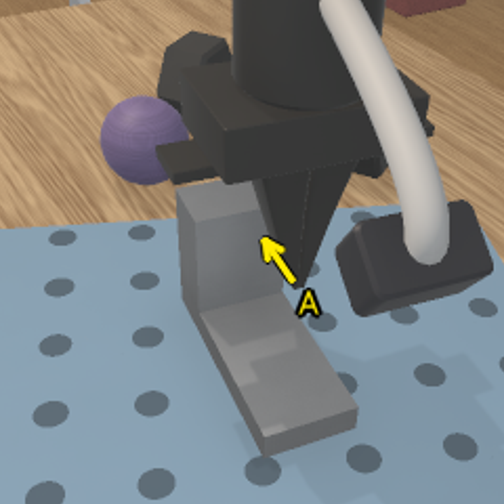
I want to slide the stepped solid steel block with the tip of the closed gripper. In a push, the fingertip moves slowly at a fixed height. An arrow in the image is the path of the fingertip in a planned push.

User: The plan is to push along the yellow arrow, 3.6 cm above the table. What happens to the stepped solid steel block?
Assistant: It slides, and turns counterclockwise by about 15° (seen from above).
